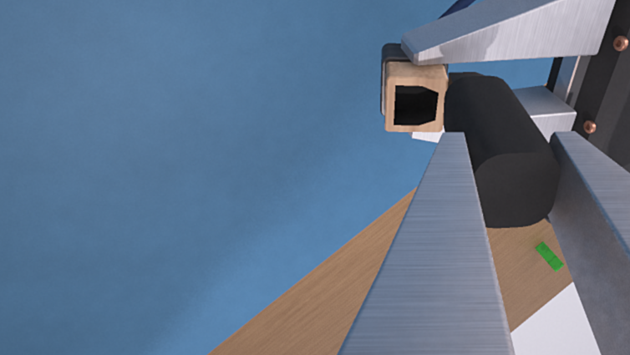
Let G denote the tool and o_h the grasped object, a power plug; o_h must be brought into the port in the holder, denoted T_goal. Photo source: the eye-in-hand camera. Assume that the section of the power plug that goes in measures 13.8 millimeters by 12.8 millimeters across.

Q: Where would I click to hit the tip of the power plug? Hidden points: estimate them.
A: (468, 93)
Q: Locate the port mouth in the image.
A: (415, 106)
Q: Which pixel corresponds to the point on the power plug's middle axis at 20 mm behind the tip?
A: (484, 126)
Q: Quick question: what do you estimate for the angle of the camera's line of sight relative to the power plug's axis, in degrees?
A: 28
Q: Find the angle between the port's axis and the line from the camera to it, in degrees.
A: 31
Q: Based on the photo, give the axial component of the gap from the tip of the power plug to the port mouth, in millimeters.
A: 4.1
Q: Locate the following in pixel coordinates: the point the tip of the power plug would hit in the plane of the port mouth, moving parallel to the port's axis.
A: (466, 86)
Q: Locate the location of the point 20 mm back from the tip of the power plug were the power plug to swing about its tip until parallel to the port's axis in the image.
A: (483, 130)
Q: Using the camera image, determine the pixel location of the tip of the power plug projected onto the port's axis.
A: (416, 113)
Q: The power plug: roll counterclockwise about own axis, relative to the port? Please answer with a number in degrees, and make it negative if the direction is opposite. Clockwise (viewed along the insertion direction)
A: +4
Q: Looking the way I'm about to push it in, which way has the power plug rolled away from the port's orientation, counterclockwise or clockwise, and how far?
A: Counterclockwise, 4°.
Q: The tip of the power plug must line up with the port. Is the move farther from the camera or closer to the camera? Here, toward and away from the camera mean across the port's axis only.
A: farther
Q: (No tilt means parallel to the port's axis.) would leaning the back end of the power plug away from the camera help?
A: yes
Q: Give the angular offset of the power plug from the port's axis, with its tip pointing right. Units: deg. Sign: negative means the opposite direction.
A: -1
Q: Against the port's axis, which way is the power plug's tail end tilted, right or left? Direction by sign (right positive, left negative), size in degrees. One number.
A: +1
